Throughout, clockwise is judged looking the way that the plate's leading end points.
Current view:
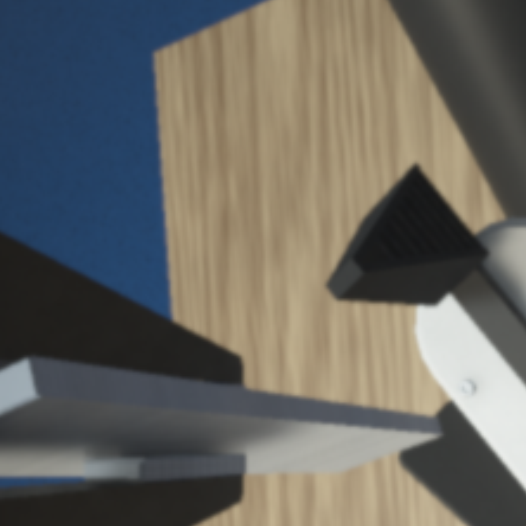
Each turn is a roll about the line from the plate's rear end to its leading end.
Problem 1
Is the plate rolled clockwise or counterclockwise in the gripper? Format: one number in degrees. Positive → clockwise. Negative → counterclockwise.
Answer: -19
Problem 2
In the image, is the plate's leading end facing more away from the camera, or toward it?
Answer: Away
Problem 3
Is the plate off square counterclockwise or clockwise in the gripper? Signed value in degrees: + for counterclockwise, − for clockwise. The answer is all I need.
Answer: 19
